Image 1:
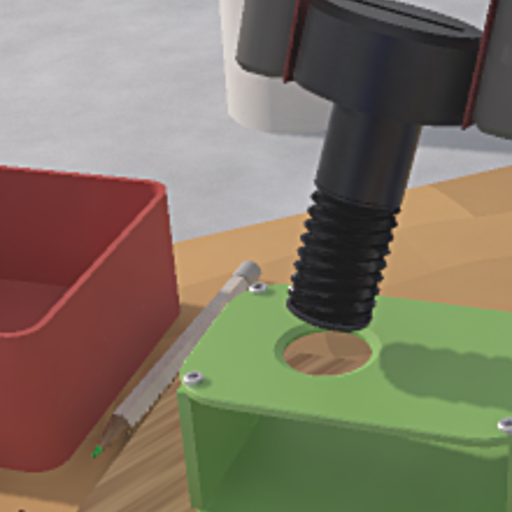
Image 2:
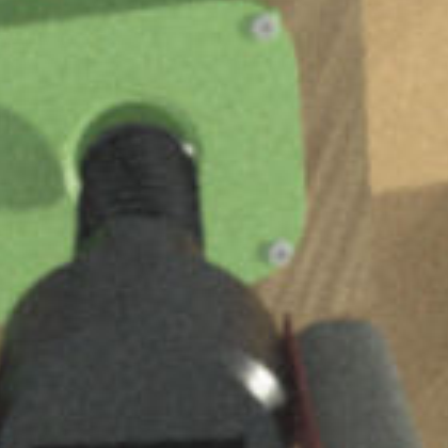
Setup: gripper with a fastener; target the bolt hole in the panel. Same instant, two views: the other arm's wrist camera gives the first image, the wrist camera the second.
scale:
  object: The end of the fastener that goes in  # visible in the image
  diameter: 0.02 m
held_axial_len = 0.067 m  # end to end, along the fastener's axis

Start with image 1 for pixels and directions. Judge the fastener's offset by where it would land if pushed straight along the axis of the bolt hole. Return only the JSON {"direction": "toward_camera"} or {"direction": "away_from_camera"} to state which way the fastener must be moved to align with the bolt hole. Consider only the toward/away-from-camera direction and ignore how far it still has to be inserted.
{"direction": "away_from_camera"}

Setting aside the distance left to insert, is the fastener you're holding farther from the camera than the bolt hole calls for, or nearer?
Nearer

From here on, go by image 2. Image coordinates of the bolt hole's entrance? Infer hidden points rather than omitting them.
[133, 161]

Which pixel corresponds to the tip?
[138, 170]

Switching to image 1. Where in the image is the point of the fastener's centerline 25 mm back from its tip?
[354, 208]

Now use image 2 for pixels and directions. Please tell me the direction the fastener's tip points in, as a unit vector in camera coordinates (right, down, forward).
[0.04, -0.50, 0.86]

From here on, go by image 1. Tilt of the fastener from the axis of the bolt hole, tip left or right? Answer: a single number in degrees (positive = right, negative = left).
-15.7

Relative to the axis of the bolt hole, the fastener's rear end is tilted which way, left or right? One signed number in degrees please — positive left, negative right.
-15.7

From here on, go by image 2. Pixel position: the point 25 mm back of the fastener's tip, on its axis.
[138, 258]

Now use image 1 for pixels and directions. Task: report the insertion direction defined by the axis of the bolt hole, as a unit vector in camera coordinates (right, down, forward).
[0.04, 0.85, 0.53]

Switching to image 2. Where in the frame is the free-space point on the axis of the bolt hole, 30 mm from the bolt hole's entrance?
[170, 215]

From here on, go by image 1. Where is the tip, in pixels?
[327, 314]

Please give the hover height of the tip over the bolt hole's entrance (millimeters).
9.5

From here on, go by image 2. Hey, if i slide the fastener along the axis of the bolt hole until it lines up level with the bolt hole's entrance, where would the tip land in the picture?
[128, 155]

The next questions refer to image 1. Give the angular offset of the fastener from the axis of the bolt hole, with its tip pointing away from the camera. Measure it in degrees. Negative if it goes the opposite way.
-9.1

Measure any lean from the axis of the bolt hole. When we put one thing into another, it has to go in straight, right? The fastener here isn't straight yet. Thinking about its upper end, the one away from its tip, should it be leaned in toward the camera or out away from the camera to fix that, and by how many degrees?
In toward the camera, 9.1 degrees.

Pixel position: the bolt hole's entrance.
[327, 347]

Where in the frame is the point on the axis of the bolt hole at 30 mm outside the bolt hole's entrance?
[321, 229]

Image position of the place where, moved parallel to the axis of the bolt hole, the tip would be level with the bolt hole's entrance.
[329, 350]

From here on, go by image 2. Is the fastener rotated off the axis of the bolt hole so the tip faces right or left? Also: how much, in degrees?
10.3 deg right

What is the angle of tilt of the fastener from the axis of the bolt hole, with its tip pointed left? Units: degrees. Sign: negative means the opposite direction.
-10.3
